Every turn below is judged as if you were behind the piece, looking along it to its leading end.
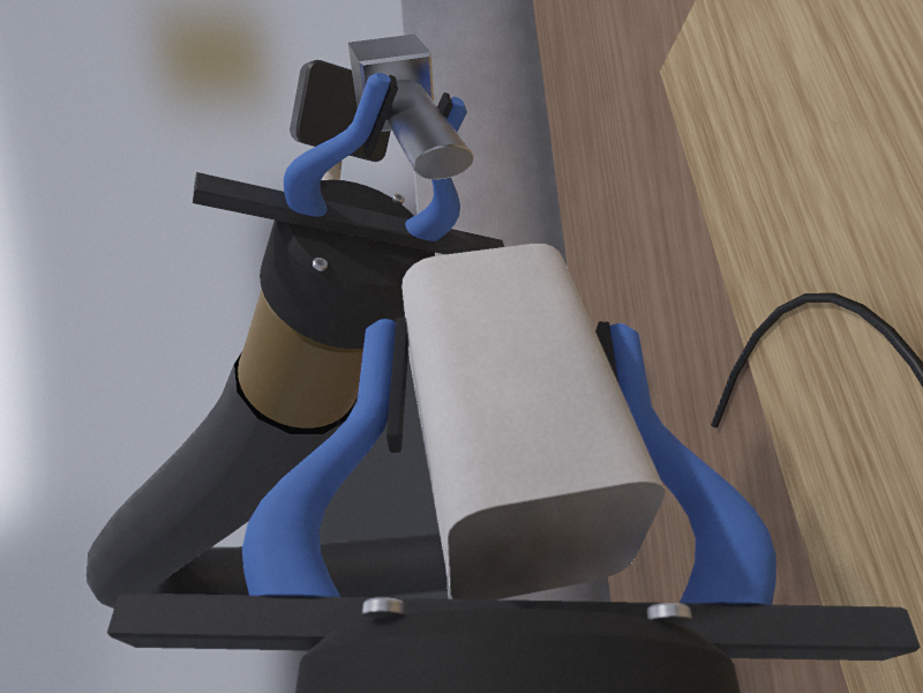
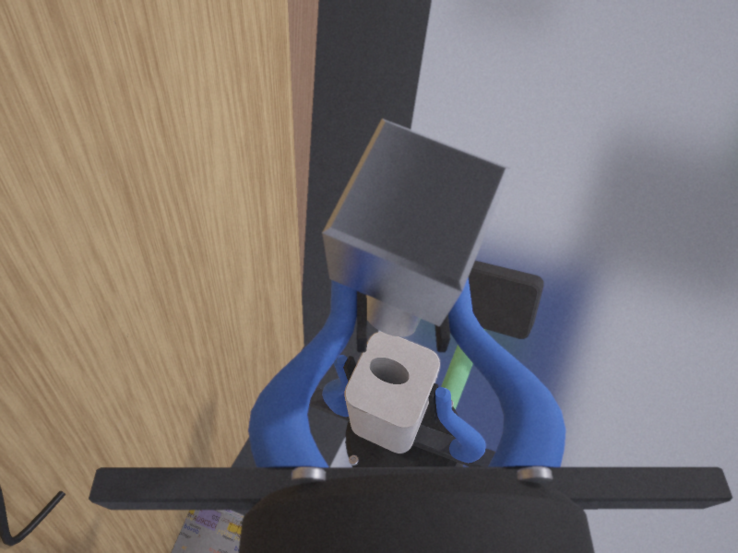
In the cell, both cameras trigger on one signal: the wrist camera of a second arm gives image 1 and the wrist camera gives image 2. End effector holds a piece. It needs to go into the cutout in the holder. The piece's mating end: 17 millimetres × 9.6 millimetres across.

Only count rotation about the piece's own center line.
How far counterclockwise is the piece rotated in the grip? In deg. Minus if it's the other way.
-24
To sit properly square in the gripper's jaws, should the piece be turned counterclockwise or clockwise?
Counterclockwise
